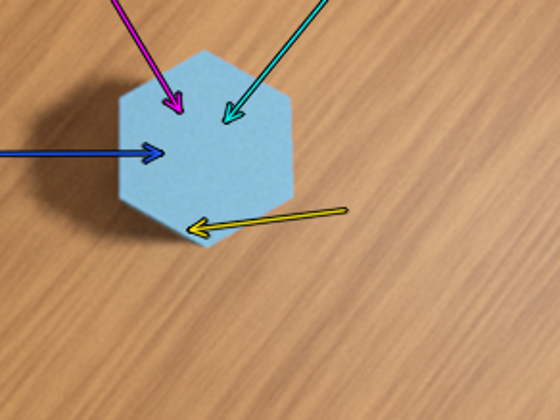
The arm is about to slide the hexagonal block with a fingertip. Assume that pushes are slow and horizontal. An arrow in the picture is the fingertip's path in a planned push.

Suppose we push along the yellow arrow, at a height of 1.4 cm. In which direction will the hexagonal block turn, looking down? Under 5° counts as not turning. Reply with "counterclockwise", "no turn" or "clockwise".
clockwise

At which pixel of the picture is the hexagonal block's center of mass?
[198, 156]

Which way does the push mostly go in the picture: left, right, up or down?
left

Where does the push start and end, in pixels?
From [345, 210] to [190, 229]
